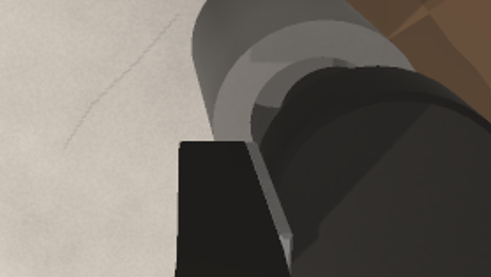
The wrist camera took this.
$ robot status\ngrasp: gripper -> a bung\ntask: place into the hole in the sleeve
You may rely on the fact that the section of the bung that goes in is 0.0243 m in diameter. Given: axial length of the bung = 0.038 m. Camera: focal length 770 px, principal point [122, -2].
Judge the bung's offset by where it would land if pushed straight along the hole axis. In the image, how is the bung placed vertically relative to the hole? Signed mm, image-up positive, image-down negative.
+2.0 mm
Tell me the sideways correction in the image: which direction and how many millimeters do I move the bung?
Left, 1.8 mm
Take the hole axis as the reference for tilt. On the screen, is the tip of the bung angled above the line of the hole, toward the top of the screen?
No
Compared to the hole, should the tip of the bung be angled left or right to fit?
Left.
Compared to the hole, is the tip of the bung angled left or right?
Right.
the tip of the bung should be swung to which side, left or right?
left
